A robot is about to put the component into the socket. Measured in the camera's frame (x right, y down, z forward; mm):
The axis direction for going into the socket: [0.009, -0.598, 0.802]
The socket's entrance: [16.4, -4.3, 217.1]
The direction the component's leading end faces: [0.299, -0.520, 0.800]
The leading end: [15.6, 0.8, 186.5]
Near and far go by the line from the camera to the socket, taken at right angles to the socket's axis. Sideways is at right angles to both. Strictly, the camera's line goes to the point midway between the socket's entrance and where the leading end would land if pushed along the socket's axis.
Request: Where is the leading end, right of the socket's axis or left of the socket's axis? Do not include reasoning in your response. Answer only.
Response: right
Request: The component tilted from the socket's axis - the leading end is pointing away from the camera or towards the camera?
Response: away
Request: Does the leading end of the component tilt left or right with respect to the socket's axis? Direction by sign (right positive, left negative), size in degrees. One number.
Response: 16
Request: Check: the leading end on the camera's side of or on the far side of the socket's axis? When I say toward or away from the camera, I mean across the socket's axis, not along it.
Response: camera's side
